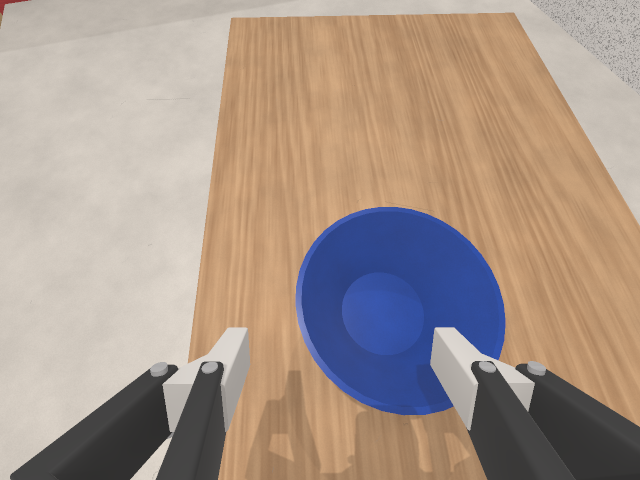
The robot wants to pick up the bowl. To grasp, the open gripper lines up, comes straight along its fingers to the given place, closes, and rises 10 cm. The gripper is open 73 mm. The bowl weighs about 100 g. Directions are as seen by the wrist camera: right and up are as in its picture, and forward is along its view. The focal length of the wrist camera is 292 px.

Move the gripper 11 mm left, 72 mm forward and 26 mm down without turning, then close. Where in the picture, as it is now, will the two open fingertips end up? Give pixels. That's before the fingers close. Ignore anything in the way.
(259, 347) and (372, 347)

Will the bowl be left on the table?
Yes.
